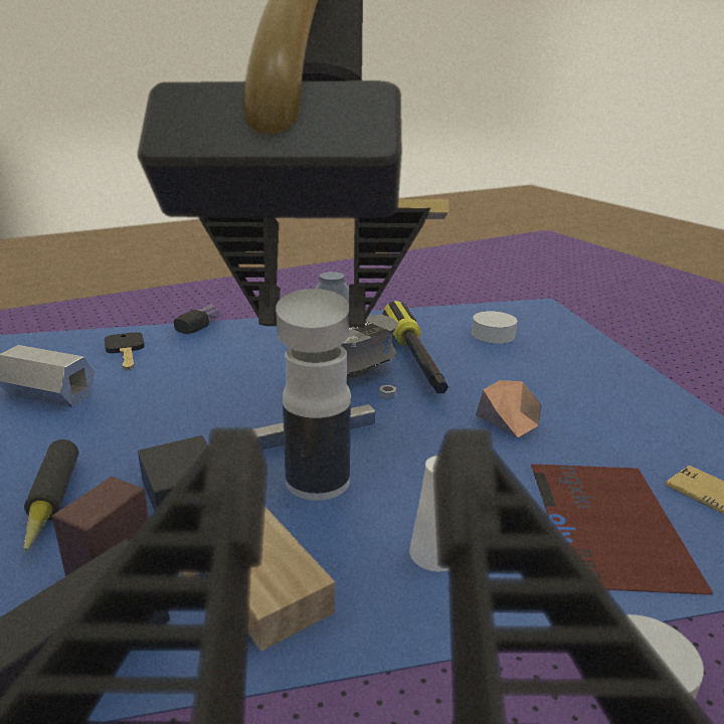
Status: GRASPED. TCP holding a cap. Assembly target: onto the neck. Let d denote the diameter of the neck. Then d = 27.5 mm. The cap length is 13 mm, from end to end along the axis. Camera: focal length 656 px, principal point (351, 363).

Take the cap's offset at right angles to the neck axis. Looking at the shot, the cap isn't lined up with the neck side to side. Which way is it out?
Left
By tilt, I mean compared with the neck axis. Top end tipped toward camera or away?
toward
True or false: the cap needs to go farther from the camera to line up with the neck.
False
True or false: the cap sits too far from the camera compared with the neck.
True
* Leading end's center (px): (313, 332)
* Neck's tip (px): (316, 352)
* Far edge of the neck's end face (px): (315, 340)
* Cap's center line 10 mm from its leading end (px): (312, 313)
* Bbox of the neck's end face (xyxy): [286, 340, 345, 364]
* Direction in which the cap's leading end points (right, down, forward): [-0.02, 0.80, 0.60]
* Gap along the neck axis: 7.3 mm
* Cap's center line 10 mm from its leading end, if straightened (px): (312, 311)
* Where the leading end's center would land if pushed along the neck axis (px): (313, 346)
